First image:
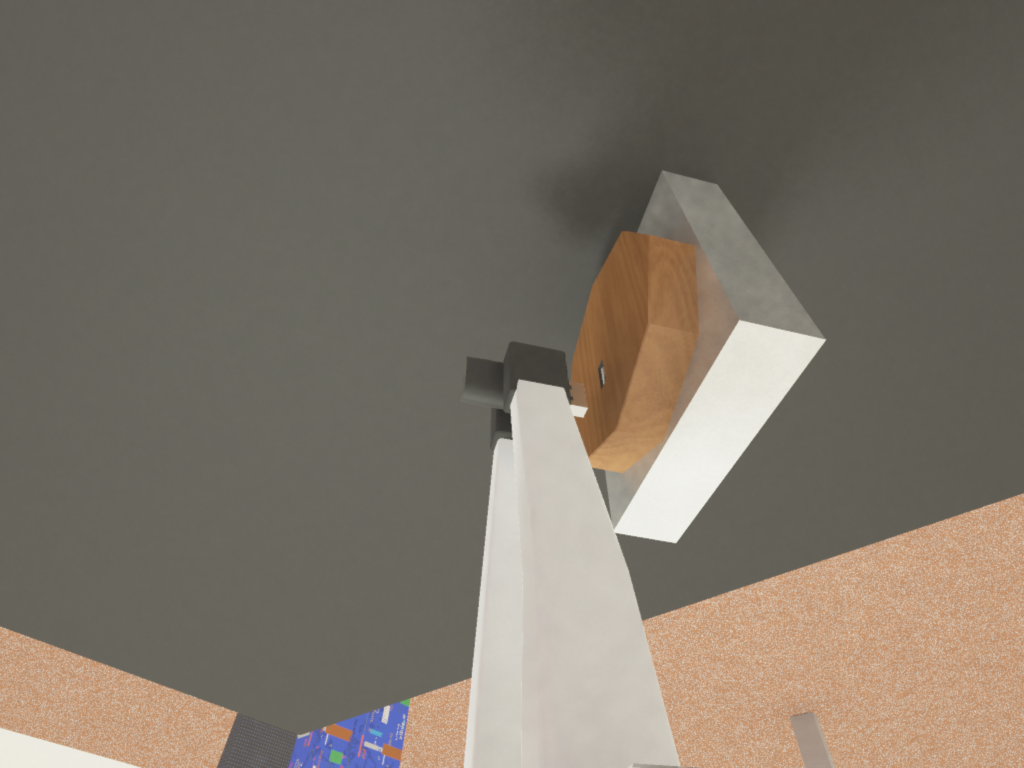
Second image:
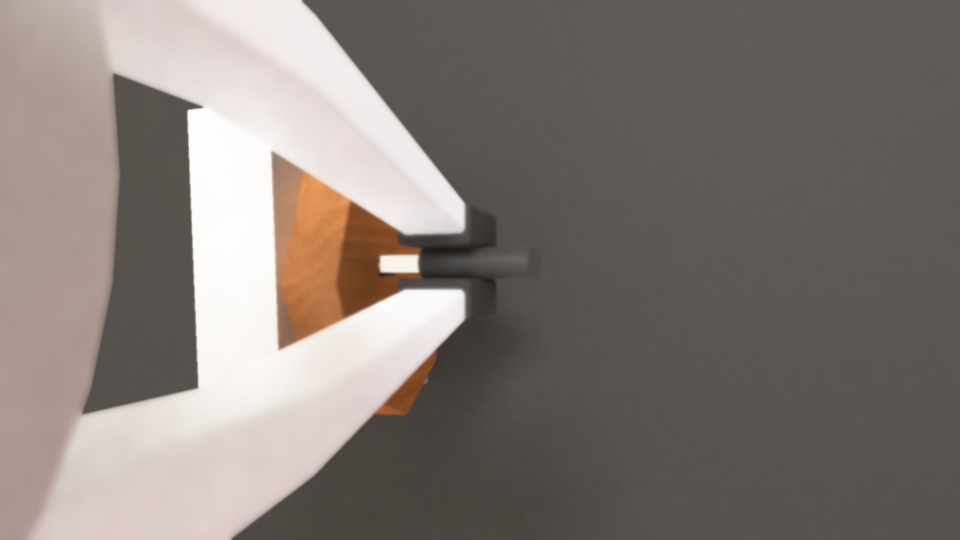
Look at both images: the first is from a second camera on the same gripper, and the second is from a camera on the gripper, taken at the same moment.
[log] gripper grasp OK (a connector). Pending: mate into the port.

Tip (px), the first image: (583, 400)
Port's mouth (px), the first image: (601, 374)
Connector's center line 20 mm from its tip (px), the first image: (525, 389)
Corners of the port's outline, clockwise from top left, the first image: (602, 358), (605, 380), (601, 390), (597, 368)
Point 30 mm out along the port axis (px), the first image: (519, 357)
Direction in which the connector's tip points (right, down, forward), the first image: [0.97, 0.18, 0.17]
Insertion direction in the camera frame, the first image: [0.97, 0.19, 0.12]
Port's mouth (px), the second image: (387, 268)
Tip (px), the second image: (389, 264)
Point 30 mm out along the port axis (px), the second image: (482, 264)
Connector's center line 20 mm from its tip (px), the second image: (458, 263)
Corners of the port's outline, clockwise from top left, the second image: (378, 259), (395, 260), (395, 275), (379, 276)
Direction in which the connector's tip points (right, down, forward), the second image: [-0.96, 0.00, 0.29]
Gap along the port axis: 7.4 mm
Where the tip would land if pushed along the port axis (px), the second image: (364, 265)
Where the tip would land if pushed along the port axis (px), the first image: (605, 404)

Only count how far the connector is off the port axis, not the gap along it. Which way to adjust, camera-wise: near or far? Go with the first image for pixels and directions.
Far.

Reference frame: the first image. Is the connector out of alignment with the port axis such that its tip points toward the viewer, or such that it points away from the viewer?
Away

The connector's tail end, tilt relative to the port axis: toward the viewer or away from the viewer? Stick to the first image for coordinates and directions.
Toward

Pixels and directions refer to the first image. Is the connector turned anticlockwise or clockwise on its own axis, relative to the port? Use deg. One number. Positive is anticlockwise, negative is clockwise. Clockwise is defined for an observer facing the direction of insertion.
-1

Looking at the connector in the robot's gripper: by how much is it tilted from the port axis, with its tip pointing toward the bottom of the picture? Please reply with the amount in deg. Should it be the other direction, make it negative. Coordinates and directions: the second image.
-1

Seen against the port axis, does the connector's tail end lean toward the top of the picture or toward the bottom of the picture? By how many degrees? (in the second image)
Down, 1°
